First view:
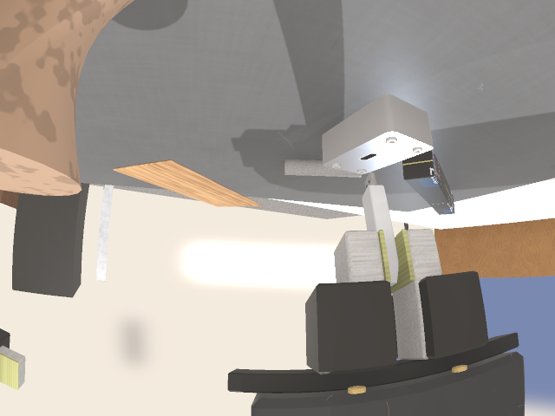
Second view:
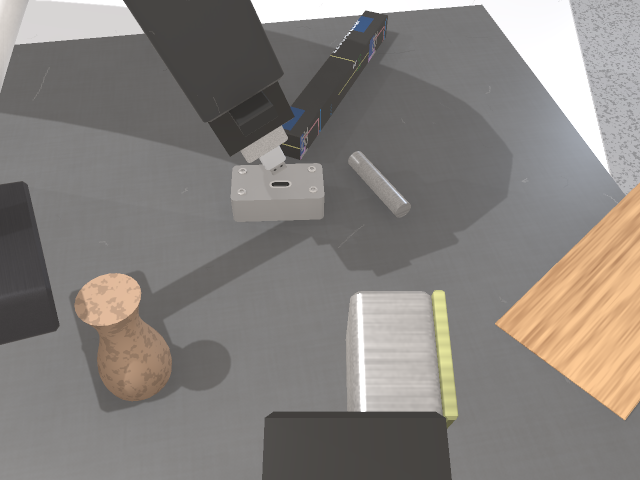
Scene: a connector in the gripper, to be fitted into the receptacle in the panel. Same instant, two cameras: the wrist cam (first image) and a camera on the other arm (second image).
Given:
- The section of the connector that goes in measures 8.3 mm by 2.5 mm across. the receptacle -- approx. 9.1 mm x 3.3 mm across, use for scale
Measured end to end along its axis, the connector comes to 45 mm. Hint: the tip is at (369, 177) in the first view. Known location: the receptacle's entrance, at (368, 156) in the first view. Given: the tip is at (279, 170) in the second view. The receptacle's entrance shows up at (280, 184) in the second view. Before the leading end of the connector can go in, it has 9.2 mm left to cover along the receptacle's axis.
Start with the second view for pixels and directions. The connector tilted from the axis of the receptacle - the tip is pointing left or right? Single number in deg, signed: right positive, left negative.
+19
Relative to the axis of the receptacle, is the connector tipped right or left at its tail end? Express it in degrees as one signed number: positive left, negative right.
+19
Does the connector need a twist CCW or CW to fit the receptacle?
It needs a 23° twist CW.
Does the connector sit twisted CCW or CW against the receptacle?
It sits twisted 23° CCW.
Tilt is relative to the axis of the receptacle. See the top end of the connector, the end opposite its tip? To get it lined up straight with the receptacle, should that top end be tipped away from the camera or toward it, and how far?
Away from the camera, 5 degrees.
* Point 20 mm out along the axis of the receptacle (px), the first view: (370, 202)
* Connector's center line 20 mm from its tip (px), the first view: (377, 220)
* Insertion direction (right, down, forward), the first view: [0.04, -0.99, 0.16]
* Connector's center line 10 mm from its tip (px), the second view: (272, 157)
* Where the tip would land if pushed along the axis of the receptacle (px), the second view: (280, 184)
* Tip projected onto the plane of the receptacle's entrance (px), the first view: (368, 156)
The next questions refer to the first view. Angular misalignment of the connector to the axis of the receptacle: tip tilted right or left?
Left
